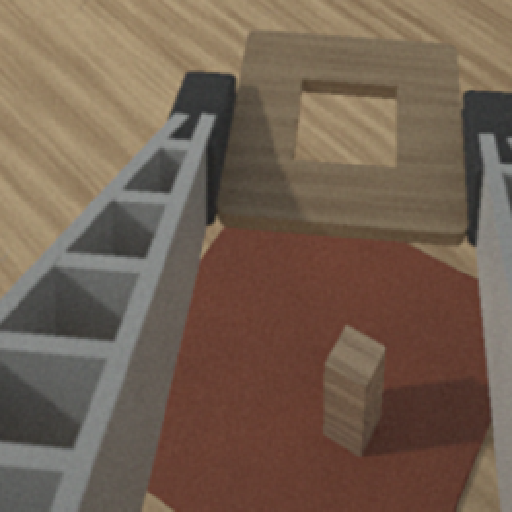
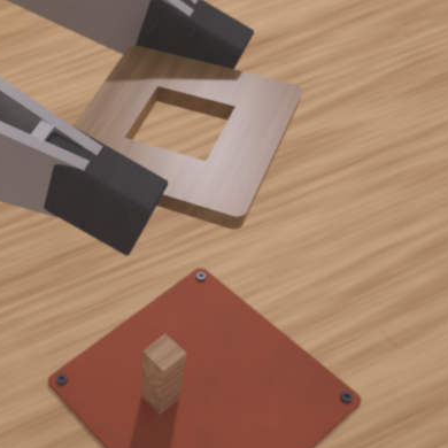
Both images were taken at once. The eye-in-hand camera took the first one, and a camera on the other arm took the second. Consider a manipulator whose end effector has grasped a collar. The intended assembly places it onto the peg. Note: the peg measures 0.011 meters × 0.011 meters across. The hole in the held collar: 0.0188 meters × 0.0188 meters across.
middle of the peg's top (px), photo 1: (355, 355)
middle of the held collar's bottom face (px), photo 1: (346, 135)
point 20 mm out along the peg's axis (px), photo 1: (357, 311)
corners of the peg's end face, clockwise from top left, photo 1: (346, 324), (386, 347), (365, 388), (324, 364)
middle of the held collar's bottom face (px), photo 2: (179, 137)
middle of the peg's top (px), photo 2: (164, 351)
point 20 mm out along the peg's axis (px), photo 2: (167, 320)
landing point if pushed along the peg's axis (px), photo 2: (162, 340)
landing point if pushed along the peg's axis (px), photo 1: (338, 364)
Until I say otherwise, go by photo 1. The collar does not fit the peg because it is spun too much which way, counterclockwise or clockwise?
counterclockwise
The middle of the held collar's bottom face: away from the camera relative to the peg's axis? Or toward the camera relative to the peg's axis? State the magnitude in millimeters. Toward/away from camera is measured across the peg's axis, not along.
2.4 mm toward
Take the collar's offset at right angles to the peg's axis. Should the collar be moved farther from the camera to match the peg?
Yes
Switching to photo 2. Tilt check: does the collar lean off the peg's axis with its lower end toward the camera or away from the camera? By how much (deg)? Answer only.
1° away
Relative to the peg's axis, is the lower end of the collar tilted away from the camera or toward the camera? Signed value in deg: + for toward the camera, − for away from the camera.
-1
